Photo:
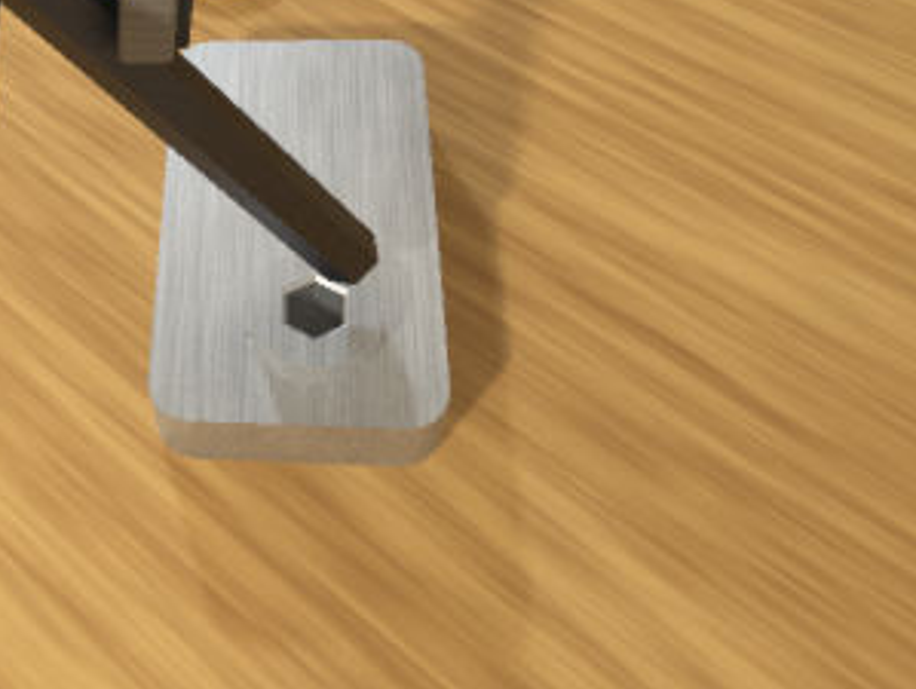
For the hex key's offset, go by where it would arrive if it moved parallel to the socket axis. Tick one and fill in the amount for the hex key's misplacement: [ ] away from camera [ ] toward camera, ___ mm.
Away from camera, 4.5 mm

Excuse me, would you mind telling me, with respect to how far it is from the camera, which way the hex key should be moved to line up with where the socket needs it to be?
Nearer the camera

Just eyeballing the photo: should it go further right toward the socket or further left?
It should go further left.

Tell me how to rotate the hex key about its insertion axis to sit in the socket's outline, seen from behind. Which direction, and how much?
Clockwise, 6.4 degrees

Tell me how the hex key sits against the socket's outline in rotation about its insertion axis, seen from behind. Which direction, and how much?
Counterclockwise, 6.4 degrees

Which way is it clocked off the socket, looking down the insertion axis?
Counterclockwise

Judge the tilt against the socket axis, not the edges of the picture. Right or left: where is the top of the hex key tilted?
left

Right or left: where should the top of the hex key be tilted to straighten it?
right
